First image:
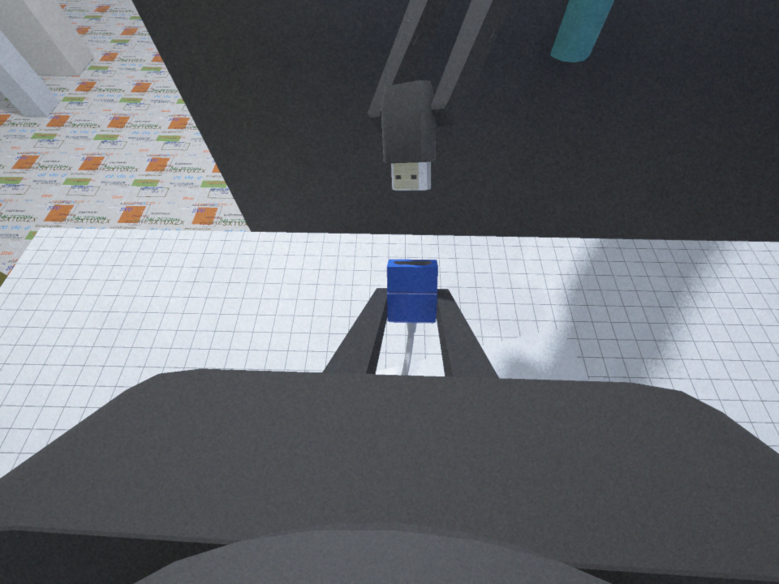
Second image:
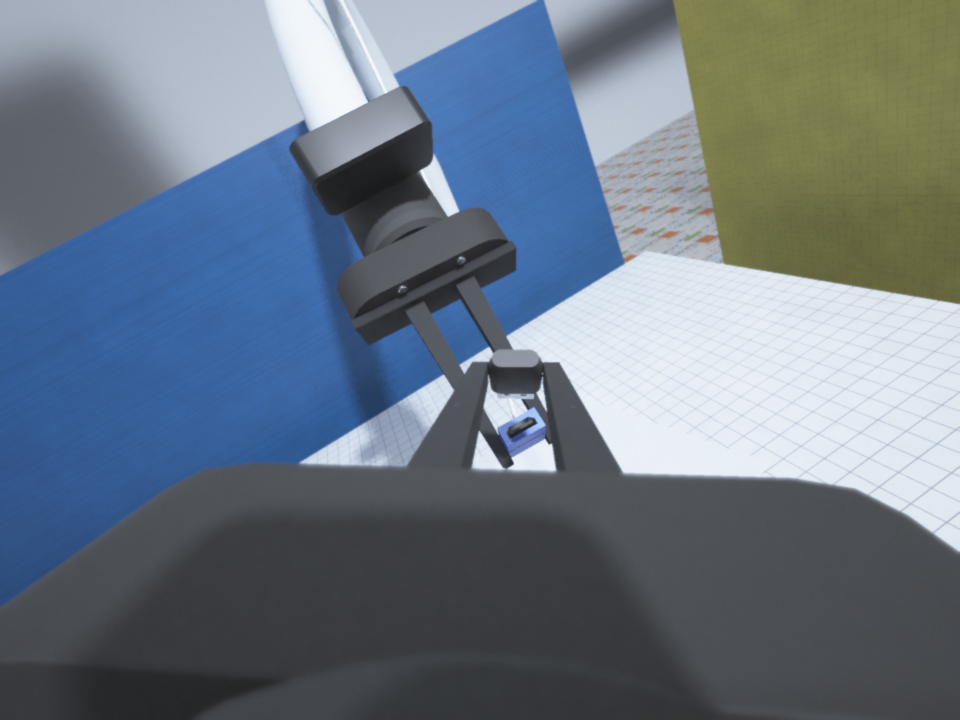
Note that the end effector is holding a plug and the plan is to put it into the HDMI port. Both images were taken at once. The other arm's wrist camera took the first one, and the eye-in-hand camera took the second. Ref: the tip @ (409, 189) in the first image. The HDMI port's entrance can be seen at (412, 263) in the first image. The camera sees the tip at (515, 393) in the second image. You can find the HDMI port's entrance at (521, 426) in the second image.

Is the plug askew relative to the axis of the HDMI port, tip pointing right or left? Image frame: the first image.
Right

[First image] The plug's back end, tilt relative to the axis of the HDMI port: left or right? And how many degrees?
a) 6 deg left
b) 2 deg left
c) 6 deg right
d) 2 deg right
b

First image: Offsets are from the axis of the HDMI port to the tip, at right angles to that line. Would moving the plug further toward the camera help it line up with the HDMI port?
No

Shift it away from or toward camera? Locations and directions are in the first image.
Away

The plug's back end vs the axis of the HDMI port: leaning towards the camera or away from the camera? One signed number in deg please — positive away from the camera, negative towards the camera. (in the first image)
+1

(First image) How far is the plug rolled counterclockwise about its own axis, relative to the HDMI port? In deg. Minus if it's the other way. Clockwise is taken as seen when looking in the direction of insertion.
-30

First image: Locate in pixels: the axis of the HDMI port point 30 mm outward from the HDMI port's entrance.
(413, 182)

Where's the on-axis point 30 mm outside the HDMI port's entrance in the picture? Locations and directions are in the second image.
(518, 403)

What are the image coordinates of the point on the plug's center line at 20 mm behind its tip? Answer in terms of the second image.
(515, 372)

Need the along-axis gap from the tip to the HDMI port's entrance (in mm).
27.9 mm

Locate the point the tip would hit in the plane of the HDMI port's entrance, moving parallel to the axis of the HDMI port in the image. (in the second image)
(518, 416)

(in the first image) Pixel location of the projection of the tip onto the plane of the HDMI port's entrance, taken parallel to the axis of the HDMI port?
(409, 266)

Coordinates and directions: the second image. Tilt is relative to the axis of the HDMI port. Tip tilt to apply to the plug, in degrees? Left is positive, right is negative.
-2°

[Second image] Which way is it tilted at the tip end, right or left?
left
